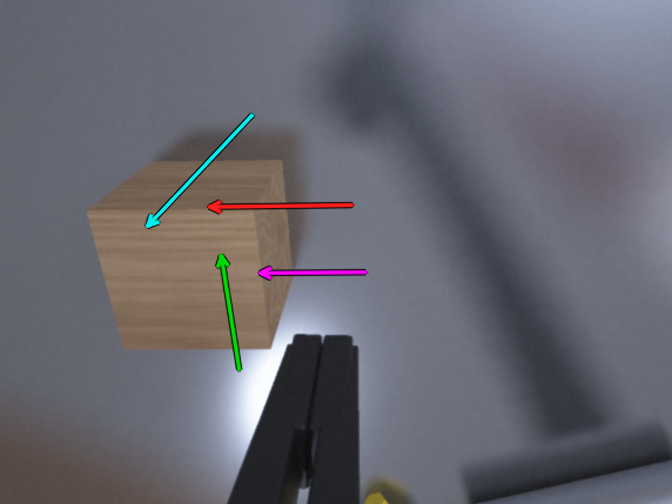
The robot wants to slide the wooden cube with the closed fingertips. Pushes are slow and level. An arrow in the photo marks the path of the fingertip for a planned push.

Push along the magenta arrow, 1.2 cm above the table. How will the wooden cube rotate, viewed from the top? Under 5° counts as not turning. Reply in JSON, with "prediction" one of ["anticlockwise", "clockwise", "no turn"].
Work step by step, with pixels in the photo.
The push goes from (365, 272) to (260, 273).
In the photo, it goes mostly left.
The center of mass is at (206, 249). Projected to the push's height, it's at (216, 235).
The push's line passes below the center of mass.
Pushing left, below the center of mass, turns it clockwise.
Answer: {"prediction": "clockwise"}
